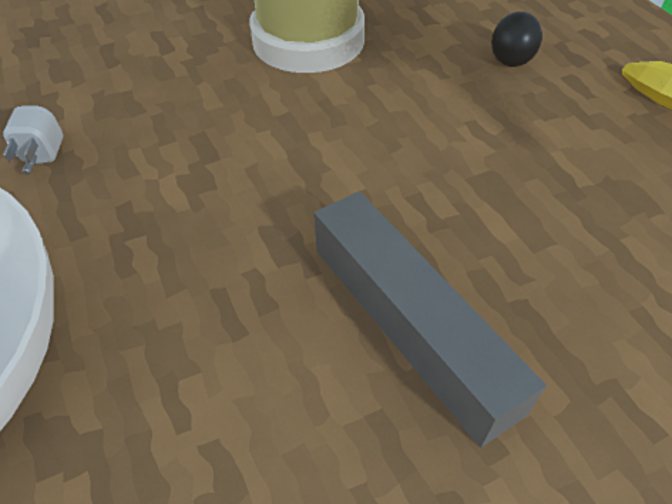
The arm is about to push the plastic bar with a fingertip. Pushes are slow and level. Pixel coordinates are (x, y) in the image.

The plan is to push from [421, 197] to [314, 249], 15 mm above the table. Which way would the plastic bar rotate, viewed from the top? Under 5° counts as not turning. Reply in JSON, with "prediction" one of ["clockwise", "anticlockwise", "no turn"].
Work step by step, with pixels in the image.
In the image, it goes mostly left.
The center of mass is at [414, 308].
The push's line passes above the center of mass.
Pushing left, above the center of mass, turns it counterclockwise.
Answer: {"prediction": "anticlockwise"}
